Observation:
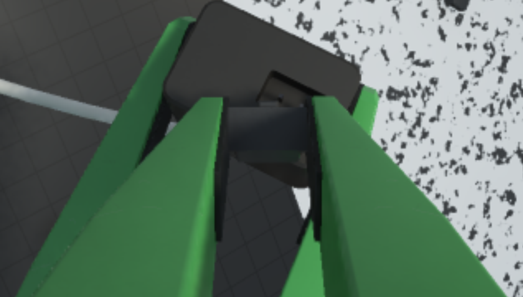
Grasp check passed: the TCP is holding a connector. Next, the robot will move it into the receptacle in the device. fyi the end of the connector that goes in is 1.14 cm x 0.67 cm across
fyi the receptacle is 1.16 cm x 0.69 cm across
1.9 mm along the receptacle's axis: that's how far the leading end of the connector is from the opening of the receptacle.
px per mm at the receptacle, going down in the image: 5.4
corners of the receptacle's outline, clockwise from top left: [271, 68], [328, 96], [311, 129], [254, 101]
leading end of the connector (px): [267, 143]

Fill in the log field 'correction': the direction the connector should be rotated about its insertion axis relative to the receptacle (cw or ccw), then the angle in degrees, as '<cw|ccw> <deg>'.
cw 27

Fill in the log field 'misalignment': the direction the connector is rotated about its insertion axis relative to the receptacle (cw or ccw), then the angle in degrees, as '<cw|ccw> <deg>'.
ccw 27
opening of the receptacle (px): [291, 99]
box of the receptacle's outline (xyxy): [254, 68, 328, 129]

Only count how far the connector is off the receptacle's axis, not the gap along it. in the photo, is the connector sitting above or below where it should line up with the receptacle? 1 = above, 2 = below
2
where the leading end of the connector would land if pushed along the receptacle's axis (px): [267, 145]
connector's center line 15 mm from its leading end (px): [267, 129]
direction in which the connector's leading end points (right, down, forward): [0.00, 0.19, 0.98]

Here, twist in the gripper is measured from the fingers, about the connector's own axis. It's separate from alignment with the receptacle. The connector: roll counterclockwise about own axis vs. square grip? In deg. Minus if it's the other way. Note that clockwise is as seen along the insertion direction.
0
